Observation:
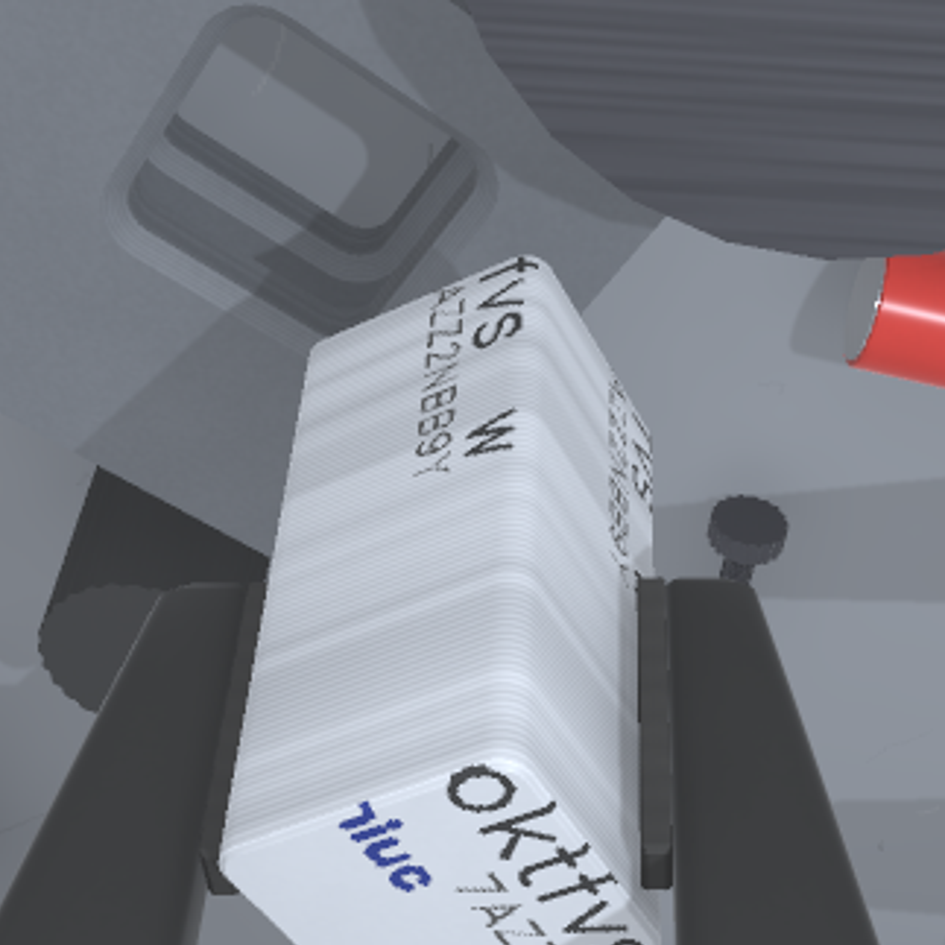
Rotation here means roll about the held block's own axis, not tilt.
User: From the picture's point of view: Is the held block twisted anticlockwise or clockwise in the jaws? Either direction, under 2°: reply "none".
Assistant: Anticlockwise

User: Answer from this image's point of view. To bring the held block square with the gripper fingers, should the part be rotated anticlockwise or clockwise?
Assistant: Clockwise
